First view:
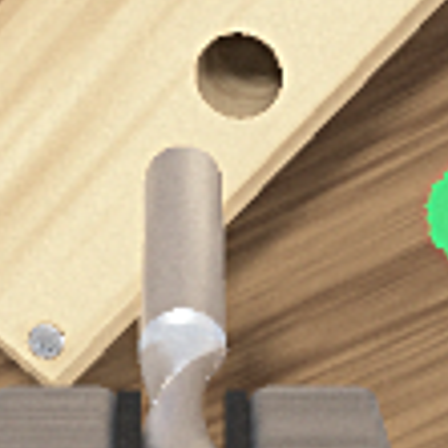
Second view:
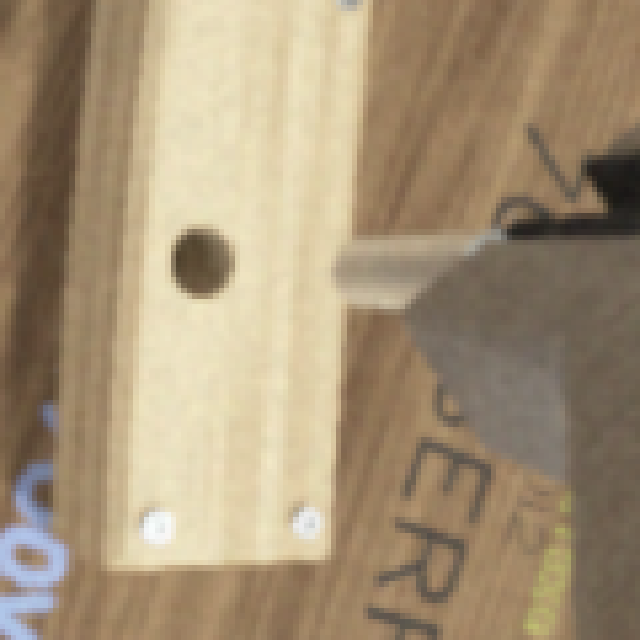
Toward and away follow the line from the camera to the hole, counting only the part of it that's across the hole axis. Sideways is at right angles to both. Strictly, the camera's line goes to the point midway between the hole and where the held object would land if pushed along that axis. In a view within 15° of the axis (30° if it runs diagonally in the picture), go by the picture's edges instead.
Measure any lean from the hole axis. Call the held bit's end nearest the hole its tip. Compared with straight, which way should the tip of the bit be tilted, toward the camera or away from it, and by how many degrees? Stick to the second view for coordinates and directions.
Toward the camera, 13°
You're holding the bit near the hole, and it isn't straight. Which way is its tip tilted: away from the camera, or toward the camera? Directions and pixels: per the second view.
away
